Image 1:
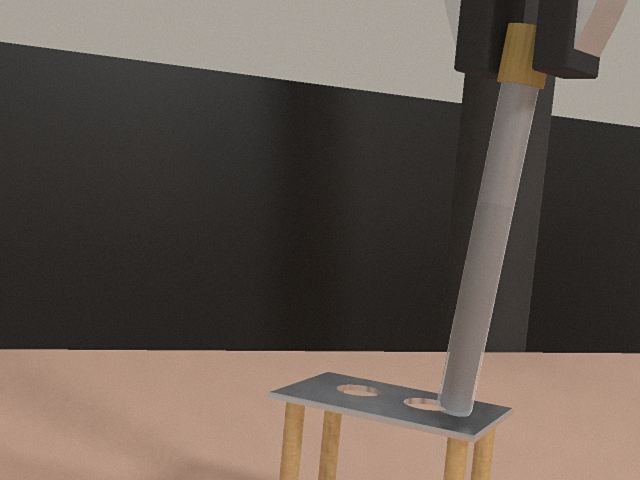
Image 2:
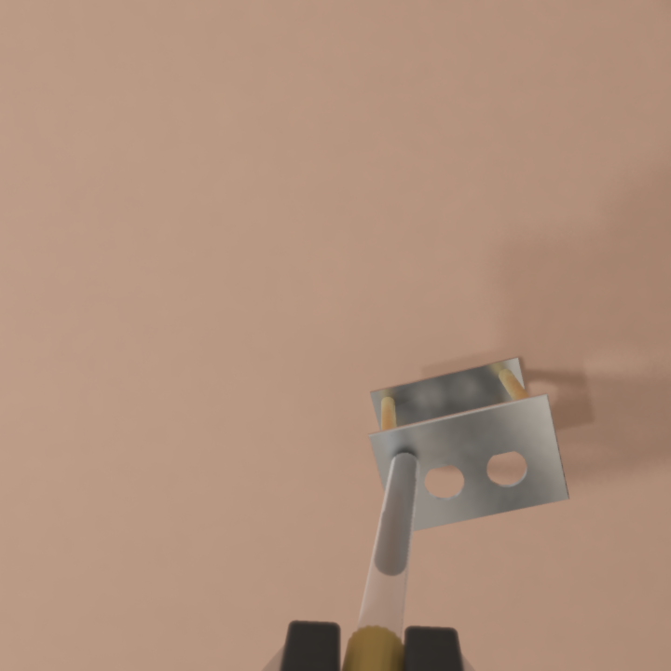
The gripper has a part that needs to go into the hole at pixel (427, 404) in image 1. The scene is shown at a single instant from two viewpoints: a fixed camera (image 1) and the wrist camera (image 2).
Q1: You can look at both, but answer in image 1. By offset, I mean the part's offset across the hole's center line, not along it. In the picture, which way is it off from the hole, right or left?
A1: right
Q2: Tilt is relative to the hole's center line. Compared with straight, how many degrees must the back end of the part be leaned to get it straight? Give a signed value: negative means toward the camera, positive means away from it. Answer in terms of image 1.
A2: +3°
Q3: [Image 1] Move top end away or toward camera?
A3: away
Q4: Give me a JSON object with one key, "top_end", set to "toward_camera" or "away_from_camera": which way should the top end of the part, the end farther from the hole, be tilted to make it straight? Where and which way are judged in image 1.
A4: {"top_end": "away_from_camera"}
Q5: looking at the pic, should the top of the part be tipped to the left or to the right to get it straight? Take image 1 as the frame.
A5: left
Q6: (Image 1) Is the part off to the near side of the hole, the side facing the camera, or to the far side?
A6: near
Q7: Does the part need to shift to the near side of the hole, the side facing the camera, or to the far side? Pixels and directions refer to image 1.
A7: far
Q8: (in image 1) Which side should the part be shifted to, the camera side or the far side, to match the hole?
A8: The far side, 12.0 mm.
